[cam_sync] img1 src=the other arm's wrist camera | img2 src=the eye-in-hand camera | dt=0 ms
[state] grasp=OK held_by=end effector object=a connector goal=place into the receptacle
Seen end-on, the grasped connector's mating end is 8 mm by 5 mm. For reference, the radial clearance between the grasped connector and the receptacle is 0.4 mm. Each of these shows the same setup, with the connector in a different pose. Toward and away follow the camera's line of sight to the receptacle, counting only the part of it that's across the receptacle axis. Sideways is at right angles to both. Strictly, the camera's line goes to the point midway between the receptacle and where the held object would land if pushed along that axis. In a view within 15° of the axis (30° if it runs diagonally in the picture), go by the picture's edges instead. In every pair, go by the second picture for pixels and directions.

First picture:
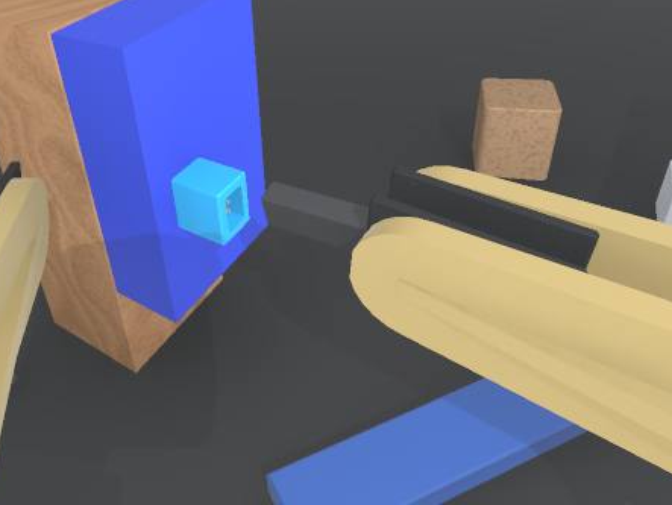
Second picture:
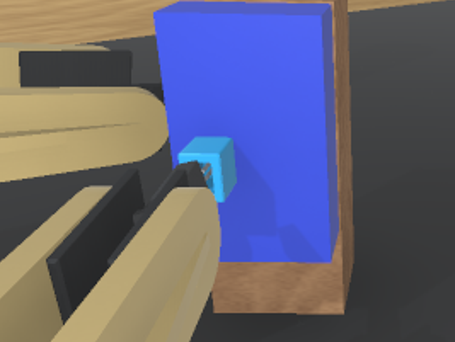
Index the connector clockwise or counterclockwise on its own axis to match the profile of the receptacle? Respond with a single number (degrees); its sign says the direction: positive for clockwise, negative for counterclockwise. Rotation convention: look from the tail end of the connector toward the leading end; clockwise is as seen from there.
13.3
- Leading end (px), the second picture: (193, 177)
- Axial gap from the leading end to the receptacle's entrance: 8 mm

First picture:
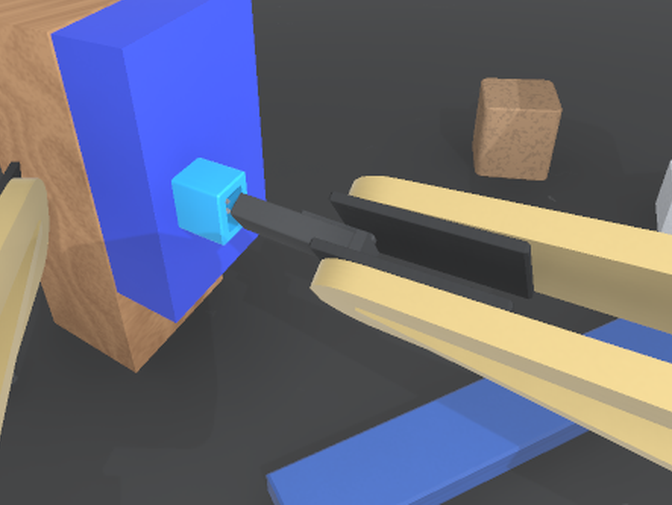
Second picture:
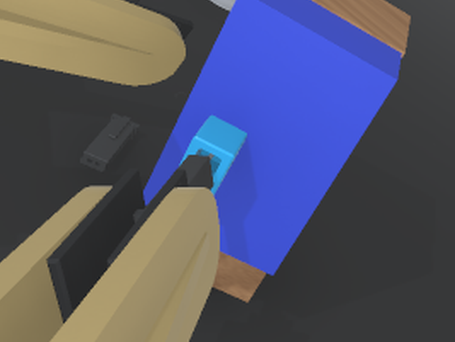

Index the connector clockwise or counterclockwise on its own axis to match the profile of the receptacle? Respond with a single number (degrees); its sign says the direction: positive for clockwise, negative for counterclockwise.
30.4
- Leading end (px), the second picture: (201, 170)
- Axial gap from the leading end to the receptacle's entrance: 2 mm
